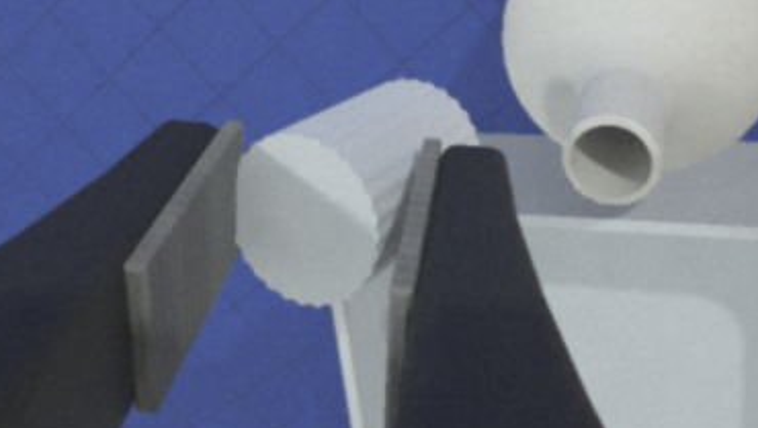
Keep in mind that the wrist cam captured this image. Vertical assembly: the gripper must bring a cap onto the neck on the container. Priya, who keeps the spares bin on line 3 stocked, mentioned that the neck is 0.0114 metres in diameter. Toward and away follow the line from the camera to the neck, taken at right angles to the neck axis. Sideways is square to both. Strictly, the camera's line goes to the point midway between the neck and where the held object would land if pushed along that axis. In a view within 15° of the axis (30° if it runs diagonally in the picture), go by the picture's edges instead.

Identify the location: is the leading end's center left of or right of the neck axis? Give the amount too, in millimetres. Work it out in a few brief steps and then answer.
Leading end at x=414, y=149, neck at x=610, y=161
Gap along the axis ≈ 3.1 mm
Pushed straight on, it lands at x=422, y=137
Its miss has a component of 180.7 px left
Scale that way ≈ 8.65 px/mm
Offset = 180.7 / 8.65 = 20.9 mm
Answer: 20.9 mm left
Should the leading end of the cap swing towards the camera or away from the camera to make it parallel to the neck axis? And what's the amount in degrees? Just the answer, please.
4° towards
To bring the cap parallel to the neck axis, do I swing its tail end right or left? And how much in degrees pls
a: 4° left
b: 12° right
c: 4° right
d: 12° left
b
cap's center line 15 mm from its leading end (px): x=344, y=193
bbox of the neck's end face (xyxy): [561, 116, 661, 205]
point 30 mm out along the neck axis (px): x=571, y=332
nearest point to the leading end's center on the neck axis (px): x=607, y=175
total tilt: 13°
